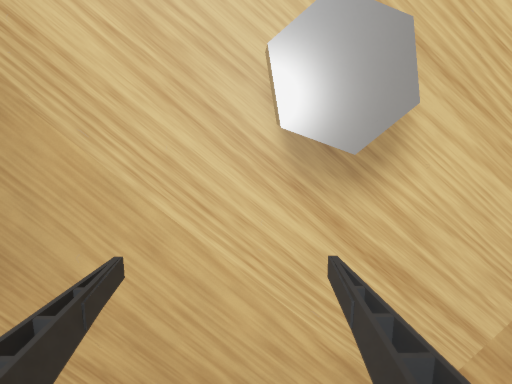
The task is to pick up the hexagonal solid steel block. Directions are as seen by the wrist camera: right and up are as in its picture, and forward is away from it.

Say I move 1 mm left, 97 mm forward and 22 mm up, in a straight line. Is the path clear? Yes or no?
No

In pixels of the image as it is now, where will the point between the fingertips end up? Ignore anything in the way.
(235, 203)
